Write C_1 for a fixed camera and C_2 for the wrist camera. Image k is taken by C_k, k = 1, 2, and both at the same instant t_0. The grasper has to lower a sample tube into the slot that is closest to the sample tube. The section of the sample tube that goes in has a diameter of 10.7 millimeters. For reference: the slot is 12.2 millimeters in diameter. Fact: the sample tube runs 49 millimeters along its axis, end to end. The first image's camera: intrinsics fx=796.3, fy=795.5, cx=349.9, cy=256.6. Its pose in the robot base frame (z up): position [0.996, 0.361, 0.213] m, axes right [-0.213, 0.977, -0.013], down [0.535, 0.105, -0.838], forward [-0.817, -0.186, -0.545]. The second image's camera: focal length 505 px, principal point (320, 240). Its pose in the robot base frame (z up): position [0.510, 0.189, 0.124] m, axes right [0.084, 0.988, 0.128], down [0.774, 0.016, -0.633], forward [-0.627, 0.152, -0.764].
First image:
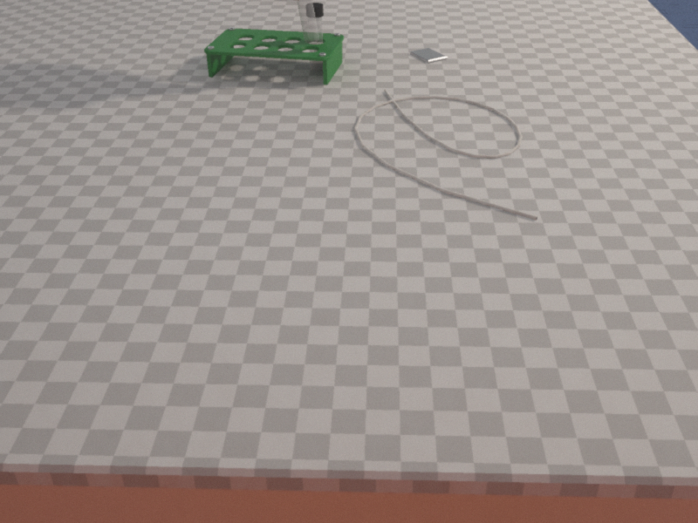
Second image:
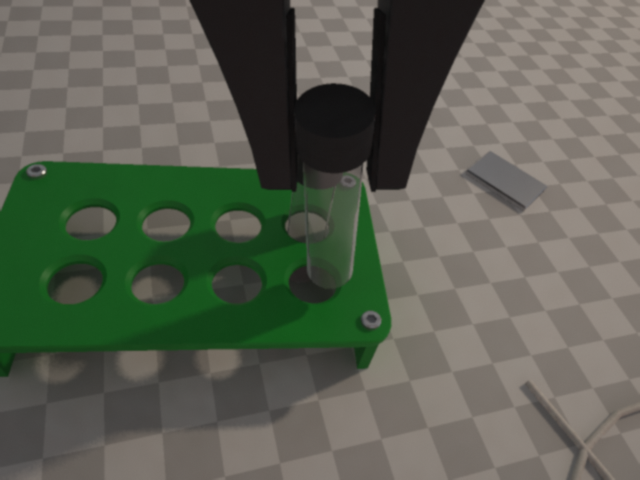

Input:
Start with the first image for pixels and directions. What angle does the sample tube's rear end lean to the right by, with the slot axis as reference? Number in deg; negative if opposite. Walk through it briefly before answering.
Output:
Leading end at (312, 40)
20 mm back along its center line: (307, 14)
If it were straight, that would be at (311, 13)
The difference has a component of 4.1 px to the left
At about 1.39 px/mm, that's 4.1 / 1.39 = 2.9 mm
Its rear end leans asin(2.9 / 20) = 8° that way, so its leading end points to the right
=> -8

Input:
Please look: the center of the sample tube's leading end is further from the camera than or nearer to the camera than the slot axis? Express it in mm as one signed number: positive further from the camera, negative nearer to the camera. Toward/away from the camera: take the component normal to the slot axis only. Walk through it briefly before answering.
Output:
The first image: leading end at (312, 40), slot at (309, 49)
The second image: leading end at (329, 270), slot at (313, 280)
Let g be the gap along the axis, d the offset away from the first image's camera, and s the offset to the right in the first image
s ≈ 2.2 mm
In the first image it looks 5.9 mm out along the axis: 0.95 g + 0.31 d = 5.9
In the second image it looks 2.9 mm out along the axis: 0.58 g + 0.71 d + 0.4 s = 2.9
Solving: g = 7.2 mm, d = -3.0 mm
=> -3.0

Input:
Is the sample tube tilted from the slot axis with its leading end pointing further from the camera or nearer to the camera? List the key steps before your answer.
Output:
If it were straight, the sample tube would be seen about 72° from end-on
It's seen about 71° from end-on
Its rear end leans 72 - 71 = 1° nearer to the camera, so its leading end points further from the camera
=> further
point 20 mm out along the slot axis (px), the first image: (308, 22)
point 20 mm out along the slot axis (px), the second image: (323, 227)
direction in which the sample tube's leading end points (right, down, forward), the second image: [0.00, 0.57, 0.82]
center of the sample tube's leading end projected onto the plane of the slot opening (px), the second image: (325, 287)
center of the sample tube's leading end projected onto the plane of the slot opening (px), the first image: (312, 50)

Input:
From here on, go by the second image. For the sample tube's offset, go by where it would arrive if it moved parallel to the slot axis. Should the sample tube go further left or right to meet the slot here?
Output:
left
